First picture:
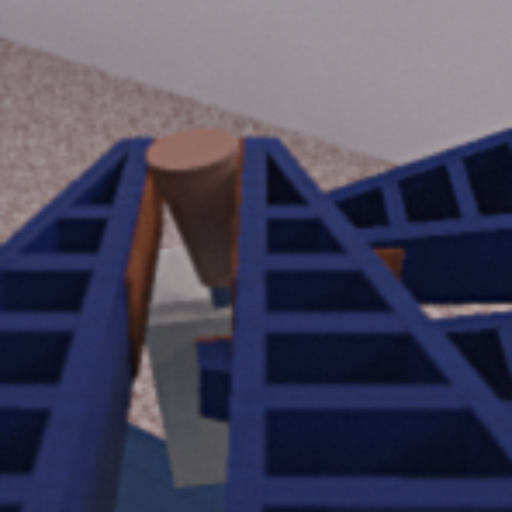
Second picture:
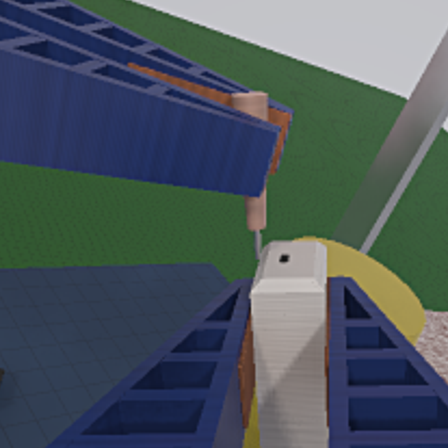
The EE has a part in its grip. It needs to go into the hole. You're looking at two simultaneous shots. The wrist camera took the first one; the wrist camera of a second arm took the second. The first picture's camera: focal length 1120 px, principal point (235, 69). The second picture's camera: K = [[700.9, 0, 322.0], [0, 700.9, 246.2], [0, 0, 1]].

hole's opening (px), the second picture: (284, 258)

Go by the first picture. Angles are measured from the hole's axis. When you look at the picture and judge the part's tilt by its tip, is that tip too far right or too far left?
The tip is too far right.

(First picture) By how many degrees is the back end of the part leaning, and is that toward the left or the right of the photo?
3°, toward the left.
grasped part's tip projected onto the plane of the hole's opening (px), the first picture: (226, 305)

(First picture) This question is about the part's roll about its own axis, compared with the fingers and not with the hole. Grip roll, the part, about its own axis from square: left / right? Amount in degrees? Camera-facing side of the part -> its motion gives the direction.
Unclear from this view: probably between 3 degrees right and 33 degrees right. I'd look again from closer, or from another side.
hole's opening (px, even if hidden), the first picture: (225, 276)

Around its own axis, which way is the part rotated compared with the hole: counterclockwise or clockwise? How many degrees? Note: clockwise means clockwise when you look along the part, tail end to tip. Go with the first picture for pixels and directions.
Can't tell exactly from this view: somewhere between 10 degrees clockwise and 20 degrees counterclockwise. A closer look or another angle would help.

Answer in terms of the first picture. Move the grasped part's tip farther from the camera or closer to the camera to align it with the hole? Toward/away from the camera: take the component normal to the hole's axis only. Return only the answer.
farther

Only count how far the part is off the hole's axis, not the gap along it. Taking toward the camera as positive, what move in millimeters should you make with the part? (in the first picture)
-5.5 mm
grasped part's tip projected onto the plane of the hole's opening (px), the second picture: (258, 258)

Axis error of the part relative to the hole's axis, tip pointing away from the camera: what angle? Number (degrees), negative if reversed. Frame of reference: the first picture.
0
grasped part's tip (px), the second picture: (258, 257)
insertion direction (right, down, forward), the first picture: [0.07, 0.75, 0.66]
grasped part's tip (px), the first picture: (226, 304)

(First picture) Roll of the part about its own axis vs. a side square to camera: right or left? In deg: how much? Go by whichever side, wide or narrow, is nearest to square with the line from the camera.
Unclear from this view: probably between 13 degrees left and 24 degrees right. A closer look or another angle would help.
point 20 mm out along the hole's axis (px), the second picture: (279, 165)
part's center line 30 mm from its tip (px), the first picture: (195, 167)

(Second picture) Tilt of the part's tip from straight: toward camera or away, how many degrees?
Toward, 3°

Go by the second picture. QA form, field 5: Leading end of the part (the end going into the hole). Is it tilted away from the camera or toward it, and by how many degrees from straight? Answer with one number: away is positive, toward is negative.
-3°
